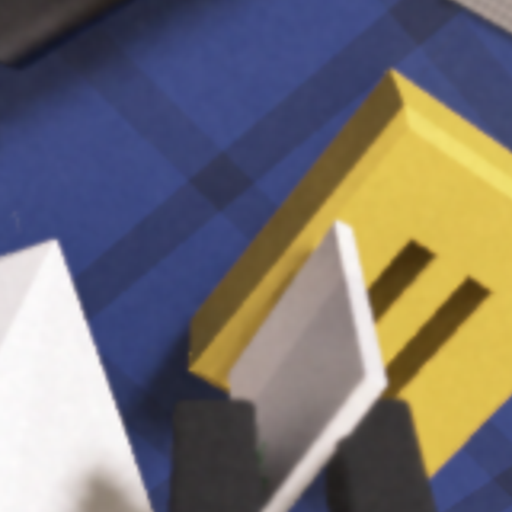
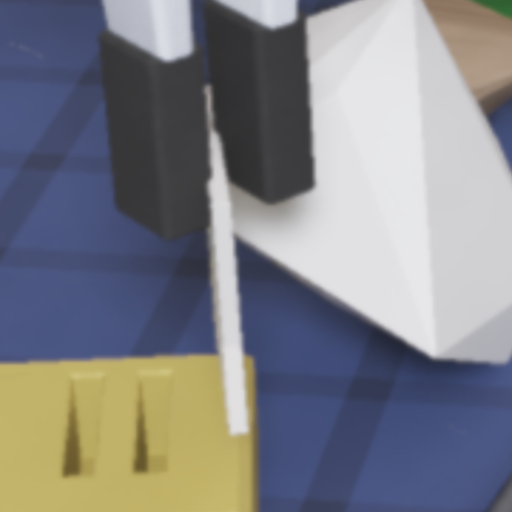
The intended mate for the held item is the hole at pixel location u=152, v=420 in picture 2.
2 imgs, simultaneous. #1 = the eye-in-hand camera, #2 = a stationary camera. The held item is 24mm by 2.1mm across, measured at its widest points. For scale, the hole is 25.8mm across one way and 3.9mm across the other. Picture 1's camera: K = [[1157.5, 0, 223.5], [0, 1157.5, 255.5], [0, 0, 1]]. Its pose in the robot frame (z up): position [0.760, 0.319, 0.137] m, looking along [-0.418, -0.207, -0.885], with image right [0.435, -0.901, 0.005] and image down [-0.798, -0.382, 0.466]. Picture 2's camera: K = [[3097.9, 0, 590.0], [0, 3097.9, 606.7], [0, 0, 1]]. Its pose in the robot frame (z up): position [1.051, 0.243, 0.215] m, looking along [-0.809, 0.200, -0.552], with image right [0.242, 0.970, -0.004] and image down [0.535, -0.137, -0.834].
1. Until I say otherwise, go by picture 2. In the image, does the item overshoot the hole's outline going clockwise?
No.
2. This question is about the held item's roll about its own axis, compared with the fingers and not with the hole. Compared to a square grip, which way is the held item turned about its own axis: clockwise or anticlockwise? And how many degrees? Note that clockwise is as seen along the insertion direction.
30° clockwise
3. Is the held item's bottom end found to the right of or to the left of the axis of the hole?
Right
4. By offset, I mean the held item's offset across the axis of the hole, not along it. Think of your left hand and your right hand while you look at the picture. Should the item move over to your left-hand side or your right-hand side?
It should move over to the left-hand side.
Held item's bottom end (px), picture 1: [287, 302]
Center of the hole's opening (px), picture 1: [357, 324]
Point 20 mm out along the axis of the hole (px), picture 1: [377, 420]
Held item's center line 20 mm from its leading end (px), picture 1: [298, 399]
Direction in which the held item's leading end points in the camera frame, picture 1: [-0.01, -0.47, 0.88]
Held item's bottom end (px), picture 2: [231, 387]
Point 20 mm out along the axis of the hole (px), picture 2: [138, 282]
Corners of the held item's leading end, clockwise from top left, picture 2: [217, 344], [233, 342], [247, 433], [230, 434]
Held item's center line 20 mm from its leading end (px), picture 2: [221, 248]
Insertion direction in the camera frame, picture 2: [0.00, 0.83, 0.55]
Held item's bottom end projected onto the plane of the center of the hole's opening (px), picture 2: [234, 414]
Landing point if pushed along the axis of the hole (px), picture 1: [286, 285]
